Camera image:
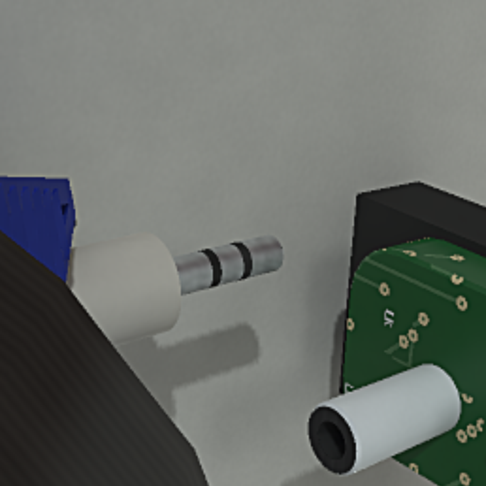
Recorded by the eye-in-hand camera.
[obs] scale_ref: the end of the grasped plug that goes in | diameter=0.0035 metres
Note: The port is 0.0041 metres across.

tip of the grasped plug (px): (275, 251)
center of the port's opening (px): (331, 440)
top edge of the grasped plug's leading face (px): (271, 239)
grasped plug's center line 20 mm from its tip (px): (93, 297)
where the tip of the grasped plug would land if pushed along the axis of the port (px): (293, 247)
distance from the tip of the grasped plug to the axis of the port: 19 mm
